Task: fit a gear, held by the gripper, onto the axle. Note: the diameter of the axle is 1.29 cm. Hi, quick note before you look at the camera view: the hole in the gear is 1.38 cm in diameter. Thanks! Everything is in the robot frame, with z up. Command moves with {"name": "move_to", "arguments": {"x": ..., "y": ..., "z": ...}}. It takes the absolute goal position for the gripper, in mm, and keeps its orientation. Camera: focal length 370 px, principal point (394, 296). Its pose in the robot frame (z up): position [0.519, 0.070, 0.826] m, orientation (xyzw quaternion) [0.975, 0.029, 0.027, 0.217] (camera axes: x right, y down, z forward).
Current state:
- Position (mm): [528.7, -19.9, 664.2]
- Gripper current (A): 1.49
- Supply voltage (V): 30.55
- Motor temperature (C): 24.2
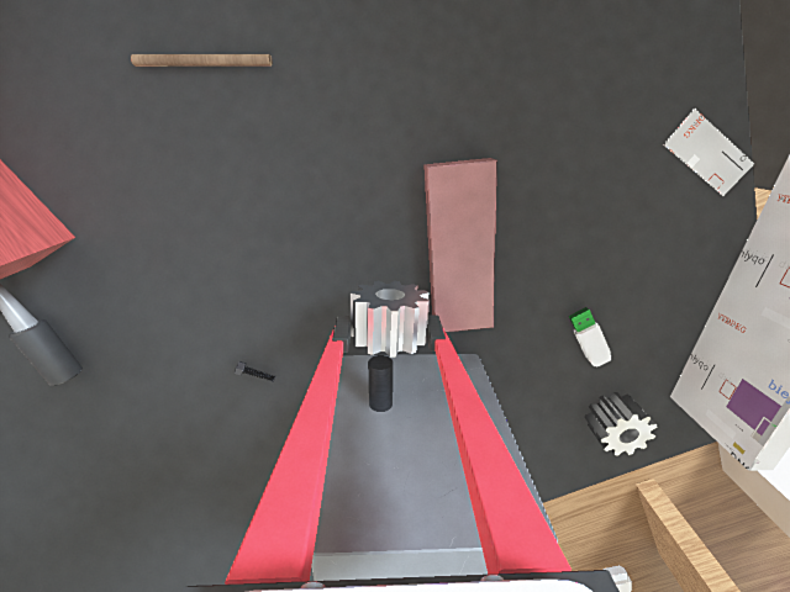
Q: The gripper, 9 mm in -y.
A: {"name": "move_to", "arguments": {"x": 528.7, "y": -28.9, "z": 664.2}}
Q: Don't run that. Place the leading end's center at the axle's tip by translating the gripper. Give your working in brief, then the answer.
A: Now at [528.7, -19.9, 664.2]
Move by [-3.4, -14.8, 1.2]
x: 528.7 - 3.4 = 525.3
y: -19.9 - 14.8 = -34.7
z: 664.2 + 1.2 = 665.4
So: {"name": "move_to", "arguments": {"x": 525.3, "y": -34.7, "z": 665.4}}
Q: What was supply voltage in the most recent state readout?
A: 30.55 V
